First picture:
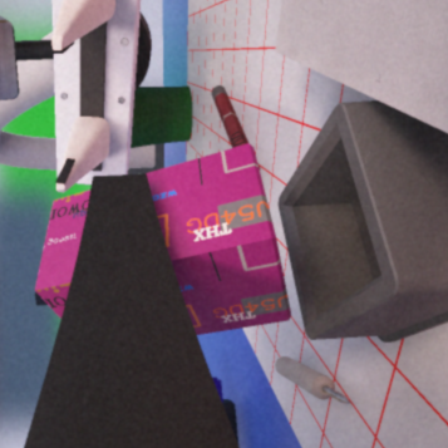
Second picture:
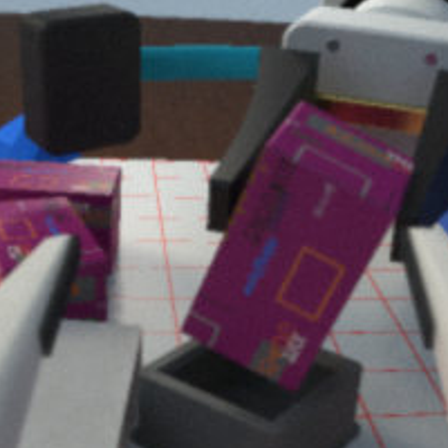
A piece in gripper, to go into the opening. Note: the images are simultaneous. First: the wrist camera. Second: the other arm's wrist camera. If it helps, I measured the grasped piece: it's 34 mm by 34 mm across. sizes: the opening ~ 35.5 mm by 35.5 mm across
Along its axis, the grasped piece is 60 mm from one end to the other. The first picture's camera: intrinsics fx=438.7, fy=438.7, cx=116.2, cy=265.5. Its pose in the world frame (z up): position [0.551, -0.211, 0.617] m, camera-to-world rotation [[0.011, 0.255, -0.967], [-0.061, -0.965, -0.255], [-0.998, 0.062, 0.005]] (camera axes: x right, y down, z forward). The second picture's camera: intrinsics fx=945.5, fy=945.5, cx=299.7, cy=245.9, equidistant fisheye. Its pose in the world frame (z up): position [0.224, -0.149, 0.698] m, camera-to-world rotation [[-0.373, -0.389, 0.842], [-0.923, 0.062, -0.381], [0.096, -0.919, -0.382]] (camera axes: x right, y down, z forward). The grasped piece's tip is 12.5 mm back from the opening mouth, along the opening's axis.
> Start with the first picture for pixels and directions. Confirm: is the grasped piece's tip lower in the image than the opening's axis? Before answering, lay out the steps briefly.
Leading end at [272, 231], opening at [321, 233]
Gap along the axis ≈ 12.5 mm
Pushed straight in, it lands at [320, 229]
Its miss has a component of 4.8 px up in the image
Scale that way ≈ 3.81 px/mm
Offset = 4.8 / 3.81 = 1.3 mm
=> no
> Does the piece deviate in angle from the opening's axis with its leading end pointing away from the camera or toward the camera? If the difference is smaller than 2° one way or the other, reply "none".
toward
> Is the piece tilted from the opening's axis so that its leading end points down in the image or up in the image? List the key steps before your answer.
Leading end at [272, 231]
50 mm back along its center line: [100, 270]
If it were straight, that would be at [83, 243]
The difference has a component of 29.4 px down in the image
At about 3.54 px/mm, that's 29.4 / 3.54 = 8.3 mm
Its back end leans asin(8.3 / 50) = 10° that way, so its leading end points up in the image
=> up
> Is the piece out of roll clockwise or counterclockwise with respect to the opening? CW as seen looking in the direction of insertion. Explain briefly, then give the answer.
Across its leading end, its midline runs from [263, 191] to [284, 280]
Matched to the opening, that would run from [260, 179] to [286, 289]
So it's rolled about 19° counterclockwise
=> counterclockwise
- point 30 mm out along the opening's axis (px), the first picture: [207, 240]
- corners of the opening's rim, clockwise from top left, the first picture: [335, 134], [375, 273], [310, 316], [285, 207]
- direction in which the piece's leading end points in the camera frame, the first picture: [0.92, -0.21, -0.32]
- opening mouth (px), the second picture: [253, 368]
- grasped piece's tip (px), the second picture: [254, 330]
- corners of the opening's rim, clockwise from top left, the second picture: [165, 370], [238, 326], [339, 365], [271, 416]
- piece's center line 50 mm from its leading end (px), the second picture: [329, 185]
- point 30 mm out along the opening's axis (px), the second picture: [262, 271]
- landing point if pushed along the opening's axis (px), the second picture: [250, 369]
